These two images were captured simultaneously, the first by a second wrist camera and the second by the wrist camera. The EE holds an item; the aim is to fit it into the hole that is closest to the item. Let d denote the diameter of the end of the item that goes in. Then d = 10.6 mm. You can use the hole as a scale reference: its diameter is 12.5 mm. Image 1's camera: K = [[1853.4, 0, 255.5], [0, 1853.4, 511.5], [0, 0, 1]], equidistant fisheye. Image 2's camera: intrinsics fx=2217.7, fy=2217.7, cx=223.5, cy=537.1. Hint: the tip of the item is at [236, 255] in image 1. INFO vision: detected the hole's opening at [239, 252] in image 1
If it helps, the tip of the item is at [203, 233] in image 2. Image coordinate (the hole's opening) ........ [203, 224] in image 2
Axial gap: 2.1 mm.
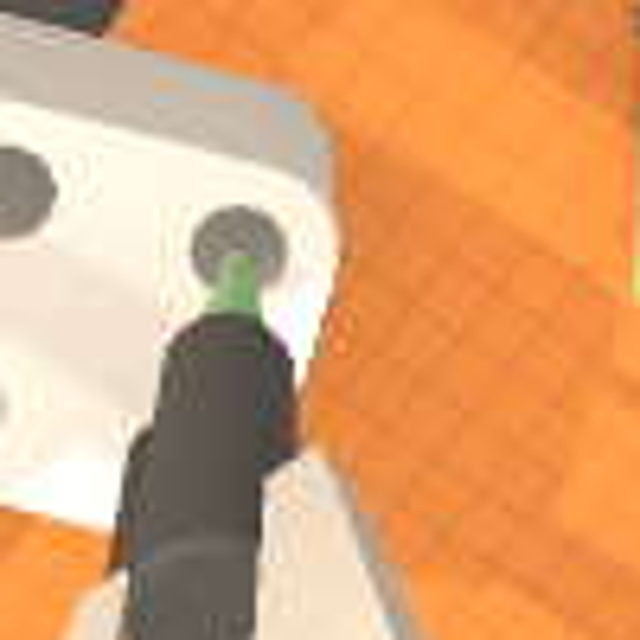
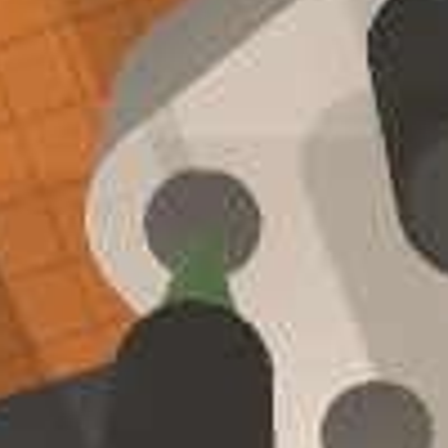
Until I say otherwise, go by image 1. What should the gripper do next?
It's lined up and straight, so slide it straight in.
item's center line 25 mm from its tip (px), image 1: [232, 321]
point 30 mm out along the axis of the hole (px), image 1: [233, 332]
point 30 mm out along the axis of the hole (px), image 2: [196, 320]
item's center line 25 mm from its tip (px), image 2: [197, 313]
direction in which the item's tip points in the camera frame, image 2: [0.01, -0.43, 0.91]
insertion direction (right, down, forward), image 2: [0.01, -0.43, 0.90]
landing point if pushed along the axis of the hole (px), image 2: [203, 227]
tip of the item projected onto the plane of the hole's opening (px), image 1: [237, 250]
